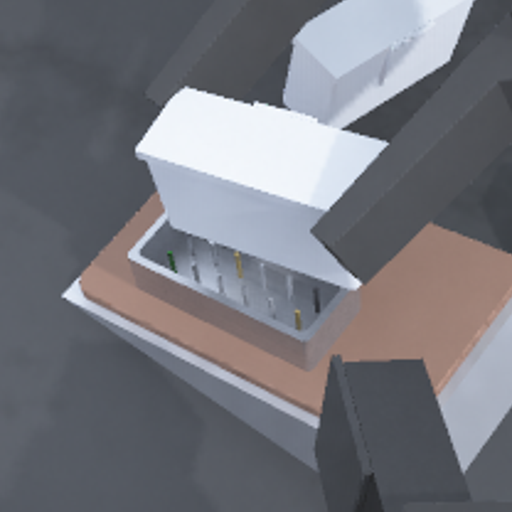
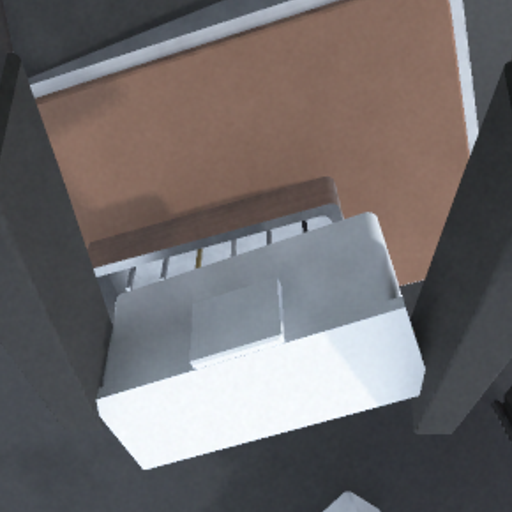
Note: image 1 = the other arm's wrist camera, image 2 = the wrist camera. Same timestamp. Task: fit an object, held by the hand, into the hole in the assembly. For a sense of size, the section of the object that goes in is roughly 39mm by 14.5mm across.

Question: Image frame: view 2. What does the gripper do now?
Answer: Swing the object's back end 5° toward the viewer, pivoting on its leading end. Roll it 4° clockwise, as seen from its back end. Move the object 5 mm to the left and 6 mm away from the viewer. Then slide it straight in.

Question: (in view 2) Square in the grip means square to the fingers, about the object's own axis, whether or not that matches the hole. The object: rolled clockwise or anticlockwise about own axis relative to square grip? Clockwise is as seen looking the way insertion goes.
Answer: anticlockwise

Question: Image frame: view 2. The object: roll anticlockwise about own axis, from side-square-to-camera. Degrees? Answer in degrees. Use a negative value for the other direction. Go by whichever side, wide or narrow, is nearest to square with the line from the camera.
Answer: 19
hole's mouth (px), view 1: (239, 264)
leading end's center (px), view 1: (277, 227)
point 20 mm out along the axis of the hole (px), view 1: (226, 189)
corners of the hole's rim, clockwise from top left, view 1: (181, 203), (350, 276), (304, 333), (135, 254)
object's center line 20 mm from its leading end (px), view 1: (260, 151)
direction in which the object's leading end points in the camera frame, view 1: [0.29, 0.43, 0.86]
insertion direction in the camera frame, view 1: [0.23, 0.50, 0.84]
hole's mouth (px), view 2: (221, 286)
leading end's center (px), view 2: (256, 291)
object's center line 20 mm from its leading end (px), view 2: (261, 391)
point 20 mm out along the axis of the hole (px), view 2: (216, 364)
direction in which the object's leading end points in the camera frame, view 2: [-0.03, -0.71, 0.71]
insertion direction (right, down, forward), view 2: [-0.01, -0.64, 0.77]
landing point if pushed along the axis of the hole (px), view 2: (256, 254)
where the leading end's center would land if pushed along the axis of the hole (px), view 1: (282, 264)

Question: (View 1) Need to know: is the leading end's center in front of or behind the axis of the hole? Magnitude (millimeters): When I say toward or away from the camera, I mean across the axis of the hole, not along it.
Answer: in front, 2 mm

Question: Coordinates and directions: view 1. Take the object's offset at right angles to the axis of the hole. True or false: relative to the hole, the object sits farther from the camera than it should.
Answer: False
